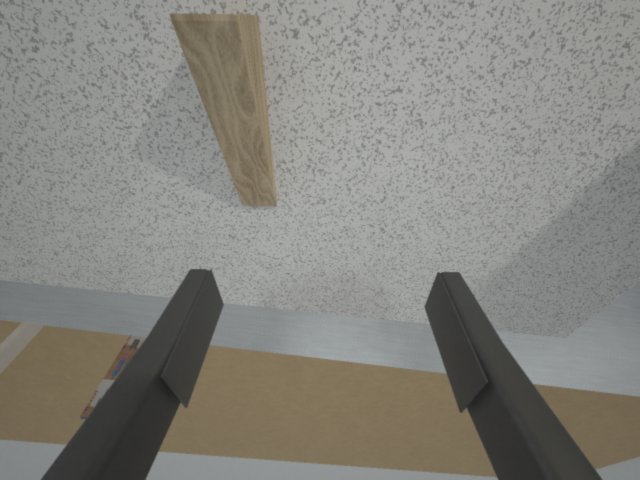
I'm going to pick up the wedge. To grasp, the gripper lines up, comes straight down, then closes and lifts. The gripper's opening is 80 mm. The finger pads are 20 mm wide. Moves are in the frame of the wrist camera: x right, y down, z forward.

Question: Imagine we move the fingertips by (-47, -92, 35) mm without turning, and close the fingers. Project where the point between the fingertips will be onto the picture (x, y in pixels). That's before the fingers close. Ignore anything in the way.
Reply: (229, 94)

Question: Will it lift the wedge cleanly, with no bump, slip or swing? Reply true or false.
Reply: true
